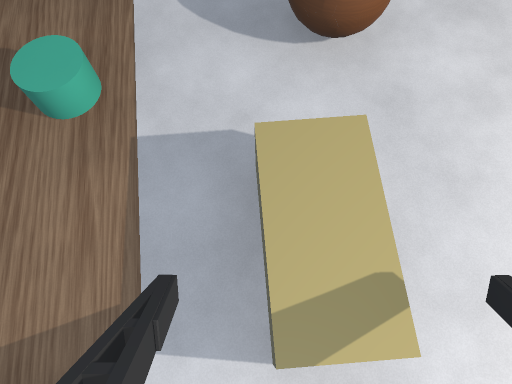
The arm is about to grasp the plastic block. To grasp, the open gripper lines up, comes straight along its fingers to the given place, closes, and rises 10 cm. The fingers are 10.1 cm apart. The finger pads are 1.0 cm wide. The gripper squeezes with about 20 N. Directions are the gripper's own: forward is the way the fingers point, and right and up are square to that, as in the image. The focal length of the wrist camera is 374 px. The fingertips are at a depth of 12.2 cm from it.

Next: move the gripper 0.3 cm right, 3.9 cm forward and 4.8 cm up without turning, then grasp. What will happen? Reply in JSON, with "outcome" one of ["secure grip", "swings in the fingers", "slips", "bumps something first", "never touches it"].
{"outcome": "never touches it"}
